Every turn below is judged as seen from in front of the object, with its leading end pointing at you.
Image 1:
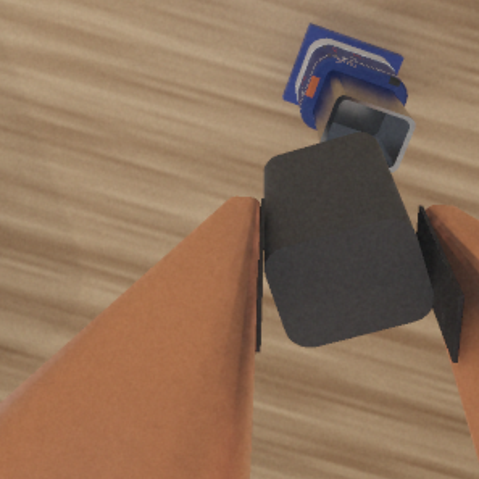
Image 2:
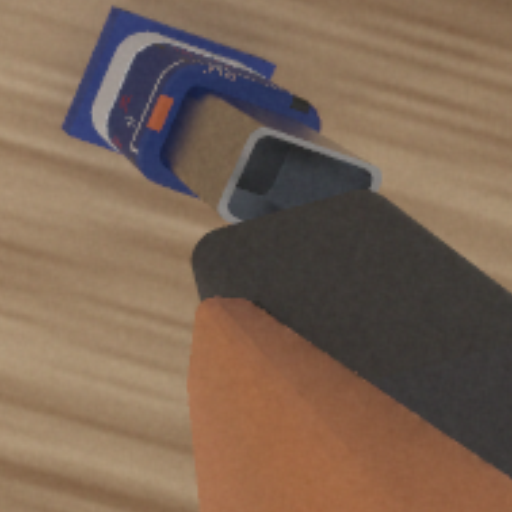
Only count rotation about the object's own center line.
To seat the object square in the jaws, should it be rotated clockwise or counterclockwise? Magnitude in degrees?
19° counterclockwise
